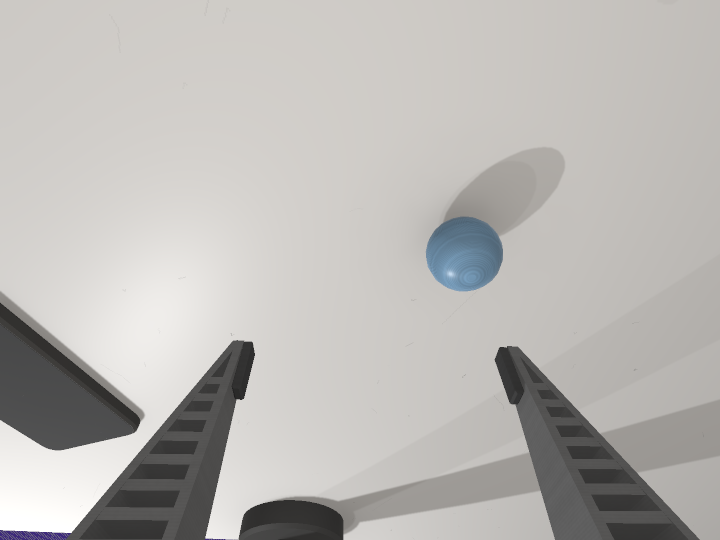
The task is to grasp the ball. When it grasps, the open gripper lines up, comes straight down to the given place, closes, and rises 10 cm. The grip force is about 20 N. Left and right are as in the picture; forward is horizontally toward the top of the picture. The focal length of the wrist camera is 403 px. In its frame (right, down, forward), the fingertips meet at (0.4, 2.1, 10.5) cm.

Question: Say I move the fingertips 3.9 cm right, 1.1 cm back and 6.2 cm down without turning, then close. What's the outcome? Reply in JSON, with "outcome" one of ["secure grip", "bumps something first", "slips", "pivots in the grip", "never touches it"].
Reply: {"outcome": "secure grip"}

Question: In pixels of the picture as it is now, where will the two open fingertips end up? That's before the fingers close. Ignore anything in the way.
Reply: (387, 246) and (543, 251)
